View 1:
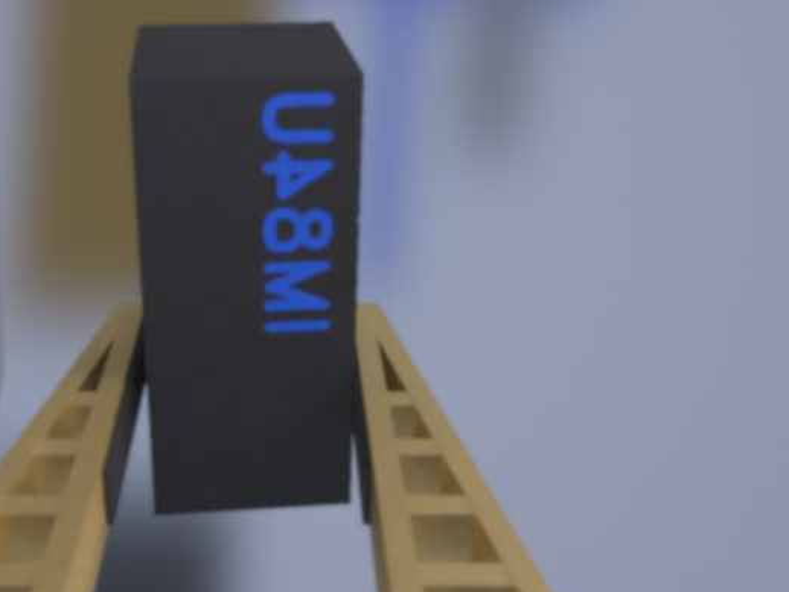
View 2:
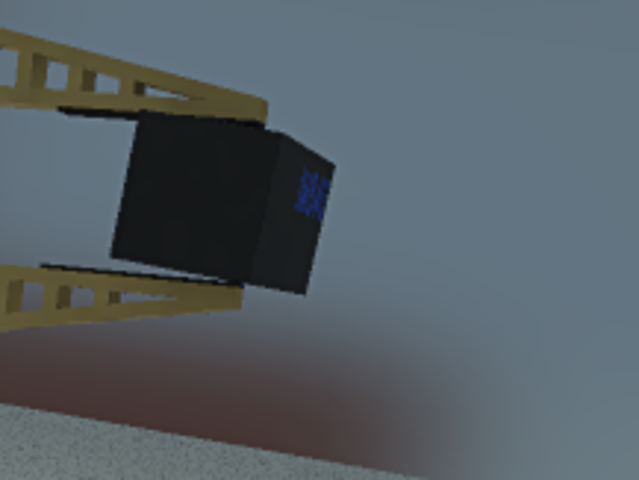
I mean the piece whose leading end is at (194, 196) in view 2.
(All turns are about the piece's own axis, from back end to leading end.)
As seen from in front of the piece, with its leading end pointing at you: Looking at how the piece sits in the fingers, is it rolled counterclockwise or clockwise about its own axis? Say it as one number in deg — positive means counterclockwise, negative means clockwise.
-5

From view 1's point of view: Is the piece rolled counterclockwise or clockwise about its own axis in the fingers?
Counterclockwise

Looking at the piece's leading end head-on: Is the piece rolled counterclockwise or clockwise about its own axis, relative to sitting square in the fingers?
Clockwise
